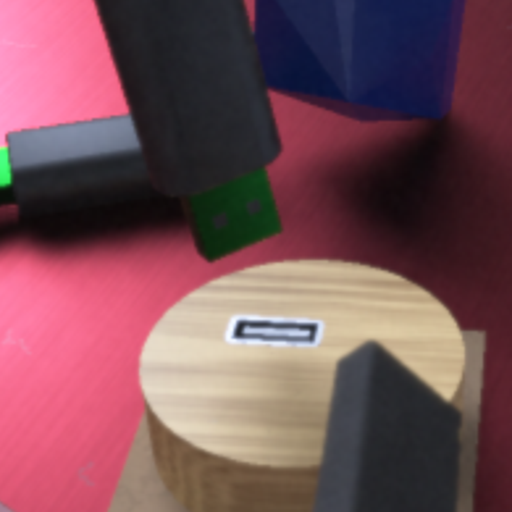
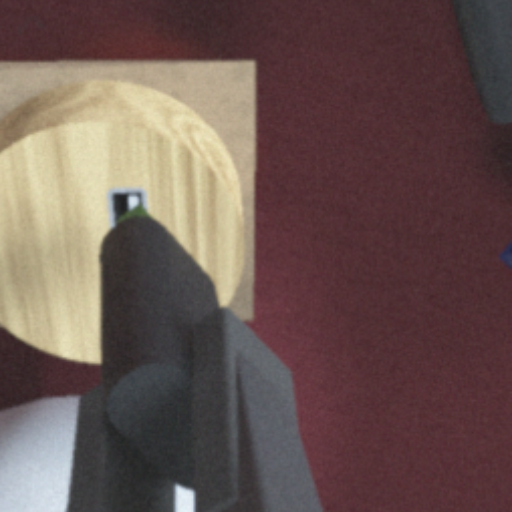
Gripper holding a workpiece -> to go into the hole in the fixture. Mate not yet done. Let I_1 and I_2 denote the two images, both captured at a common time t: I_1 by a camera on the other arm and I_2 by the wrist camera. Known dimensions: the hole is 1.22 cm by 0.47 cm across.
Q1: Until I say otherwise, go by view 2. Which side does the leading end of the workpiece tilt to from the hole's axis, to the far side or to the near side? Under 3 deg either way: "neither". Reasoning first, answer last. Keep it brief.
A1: Leading end at (154, 240)
50 mm back along its center line: (177, 413)
If it were straight, that would be at (144, 481)
The difference has a component of 63.7 px to the near side
At about 6.61 px/mm, that's 63.7 / 6.61 = 9.6 mm
Its tail end leans asin(9.6 / 50) = 11° that way, so its leading end points to the far side
So: far side

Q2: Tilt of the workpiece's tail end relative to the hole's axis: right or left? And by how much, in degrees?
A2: right, 3 deg

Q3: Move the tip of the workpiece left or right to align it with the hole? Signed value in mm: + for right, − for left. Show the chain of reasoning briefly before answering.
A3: Leading end at (154, 240), hole at (129, 225)
Gap along the axis ≈ 12.4 mm
Pushed straight in, it lands at (155, 197)
Its miss has a component of 24.9 px right
Scale that way ≈ 6.33 px/mm
Offset = 24.9 / 6.33 = 3.9 mm
So: -3.9

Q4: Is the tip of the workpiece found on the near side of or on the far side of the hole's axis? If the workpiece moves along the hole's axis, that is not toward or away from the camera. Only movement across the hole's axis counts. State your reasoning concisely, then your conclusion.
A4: View 2: leading end at (154, 240), hole at (129, 225)
View 1: leading end at (240, 243), hole at (275, 331)
Let g be the gap along the axis, d the offset away from view 2's camera, and s the offset to the right in view 2
s ≈ 3.9 mm
In view 2 it looks 1.9 mm out along the axis: 0.53 g + 0.85 d - 0.02 s = 1.9
In view 1 it looks 13.1 mm out along the axis: 0.78 g - 0.2 d + 0.59 s = 13.1
Solving: g = 12.5 mm, d = -5.4 mm
So: near side

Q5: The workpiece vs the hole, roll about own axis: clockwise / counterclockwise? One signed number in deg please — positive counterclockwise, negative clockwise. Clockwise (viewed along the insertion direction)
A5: 37

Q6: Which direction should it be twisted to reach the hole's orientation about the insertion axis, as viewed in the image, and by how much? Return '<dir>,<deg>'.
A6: clockwise,37

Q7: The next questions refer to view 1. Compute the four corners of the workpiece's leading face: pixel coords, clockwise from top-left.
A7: (196, 253), (270, 222), (284, 232), (209, 264)

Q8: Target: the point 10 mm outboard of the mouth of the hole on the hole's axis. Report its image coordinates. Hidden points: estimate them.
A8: (270, 276)

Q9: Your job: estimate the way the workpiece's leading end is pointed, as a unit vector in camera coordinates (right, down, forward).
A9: [0.13, 0.83, 0.55]

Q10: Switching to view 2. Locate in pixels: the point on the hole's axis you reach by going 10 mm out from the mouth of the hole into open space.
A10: (126, 260)

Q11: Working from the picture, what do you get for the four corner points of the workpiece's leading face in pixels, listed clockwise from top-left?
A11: (115, 220), (139, 201), (191, 259), (168, 277)

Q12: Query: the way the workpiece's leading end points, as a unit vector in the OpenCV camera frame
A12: [-0.07, -0.50, 0.86]

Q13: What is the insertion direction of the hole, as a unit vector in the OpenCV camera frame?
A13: [0.00, -0.65, 0.76]

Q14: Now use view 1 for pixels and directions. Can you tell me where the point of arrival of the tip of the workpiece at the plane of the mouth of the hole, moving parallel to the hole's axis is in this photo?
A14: (247, 310)

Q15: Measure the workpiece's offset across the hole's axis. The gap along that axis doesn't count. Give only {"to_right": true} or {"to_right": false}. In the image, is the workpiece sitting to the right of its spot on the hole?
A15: {"to_right": false}

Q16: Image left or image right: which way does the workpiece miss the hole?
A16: Image left
